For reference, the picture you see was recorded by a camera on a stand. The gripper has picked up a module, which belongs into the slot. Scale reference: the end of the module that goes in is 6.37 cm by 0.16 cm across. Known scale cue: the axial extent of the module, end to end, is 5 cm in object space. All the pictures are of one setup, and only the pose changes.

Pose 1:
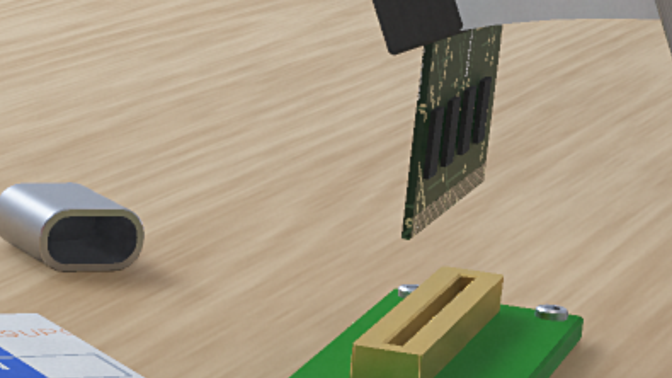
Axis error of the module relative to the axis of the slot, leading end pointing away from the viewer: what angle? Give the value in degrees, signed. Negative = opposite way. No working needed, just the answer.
0
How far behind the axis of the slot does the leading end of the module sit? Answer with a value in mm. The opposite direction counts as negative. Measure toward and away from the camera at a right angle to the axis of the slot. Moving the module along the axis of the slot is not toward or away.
0
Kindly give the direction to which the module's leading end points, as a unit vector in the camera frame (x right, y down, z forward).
[-0.07, 0.96, 0.29]

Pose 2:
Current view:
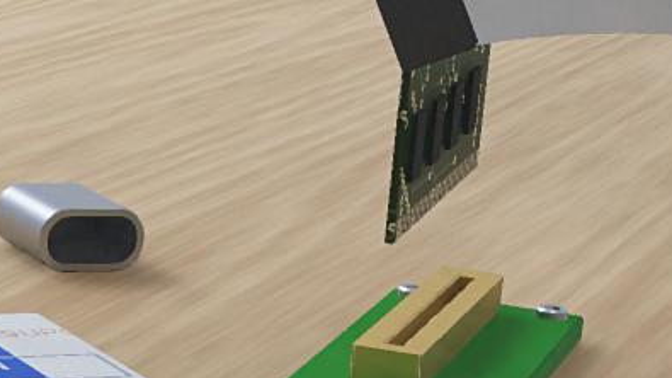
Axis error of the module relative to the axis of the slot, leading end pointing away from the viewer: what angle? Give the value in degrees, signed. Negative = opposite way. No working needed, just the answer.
4
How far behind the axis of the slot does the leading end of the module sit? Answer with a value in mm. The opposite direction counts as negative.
2
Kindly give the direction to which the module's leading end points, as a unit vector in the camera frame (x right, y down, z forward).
[-0.04, 0.94, 0.34]
